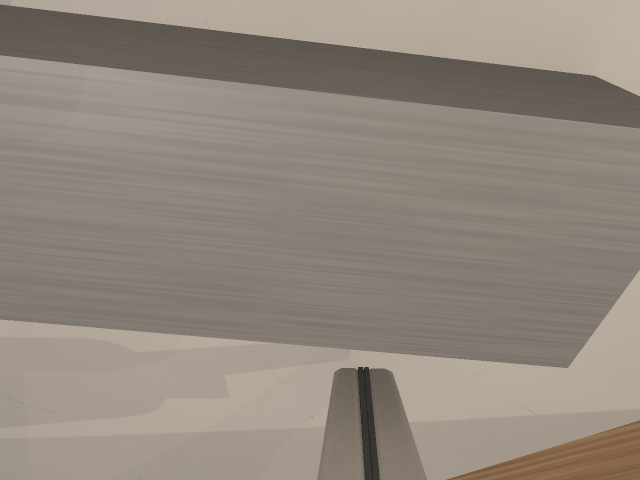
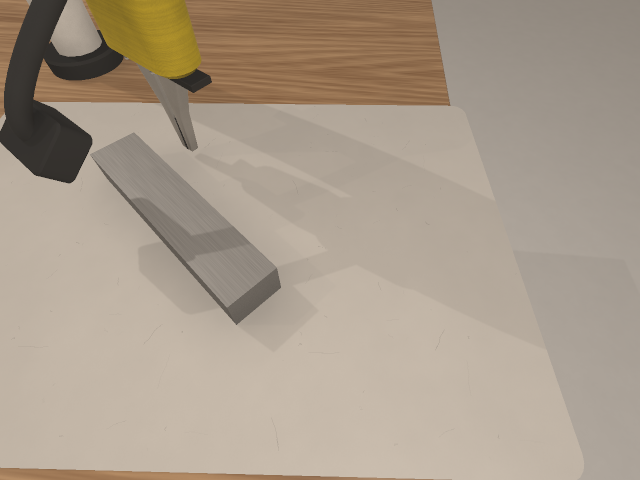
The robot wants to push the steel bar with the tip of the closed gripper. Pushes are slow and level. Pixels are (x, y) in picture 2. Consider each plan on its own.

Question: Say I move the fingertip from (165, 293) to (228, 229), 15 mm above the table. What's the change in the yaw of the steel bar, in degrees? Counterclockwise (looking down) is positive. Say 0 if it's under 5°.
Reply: 24

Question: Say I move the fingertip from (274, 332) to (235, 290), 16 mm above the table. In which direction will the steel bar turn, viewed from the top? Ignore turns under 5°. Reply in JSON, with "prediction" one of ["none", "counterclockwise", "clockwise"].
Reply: {"prediction": "none"}

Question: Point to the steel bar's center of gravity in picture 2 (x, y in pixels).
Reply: (178, 216)

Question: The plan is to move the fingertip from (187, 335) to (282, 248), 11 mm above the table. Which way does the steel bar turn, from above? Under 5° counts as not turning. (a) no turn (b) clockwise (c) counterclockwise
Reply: c

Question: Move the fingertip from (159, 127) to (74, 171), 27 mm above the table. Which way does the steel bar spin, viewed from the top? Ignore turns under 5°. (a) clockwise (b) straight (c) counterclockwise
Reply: c

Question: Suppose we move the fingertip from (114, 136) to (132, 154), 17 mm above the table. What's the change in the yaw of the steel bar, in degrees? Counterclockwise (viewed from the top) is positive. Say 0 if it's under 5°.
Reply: 0

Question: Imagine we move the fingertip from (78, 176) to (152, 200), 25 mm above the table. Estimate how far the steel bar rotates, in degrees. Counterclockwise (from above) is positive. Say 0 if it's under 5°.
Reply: -9

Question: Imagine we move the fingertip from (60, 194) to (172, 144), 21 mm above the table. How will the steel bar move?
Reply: It slides, and turns clockwise by about 30° (seen from above).

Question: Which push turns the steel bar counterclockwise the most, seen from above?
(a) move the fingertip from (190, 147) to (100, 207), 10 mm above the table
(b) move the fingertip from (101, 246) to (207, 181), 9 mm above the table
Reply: (a)

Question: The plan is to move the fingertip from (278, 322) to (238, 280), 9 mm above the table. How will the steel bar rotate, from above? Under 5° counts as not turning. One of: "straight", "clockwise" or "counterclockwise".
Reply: straight

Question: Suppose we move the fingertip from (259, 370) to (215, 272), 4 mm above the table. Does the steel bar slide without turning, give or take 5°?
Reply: Yes

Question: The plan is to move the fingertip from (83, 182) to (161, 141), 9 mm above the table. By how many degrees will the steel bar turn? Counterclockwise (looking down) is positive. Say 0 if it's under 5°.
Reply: -27

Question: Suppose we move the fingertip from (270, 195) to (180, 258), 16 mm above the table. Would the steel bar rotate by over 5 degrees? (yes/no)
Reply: yes

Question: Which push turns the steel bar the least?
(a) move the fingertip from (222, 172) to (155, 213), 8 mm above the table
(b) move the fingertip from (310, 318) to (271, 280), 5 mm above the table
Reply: (b)
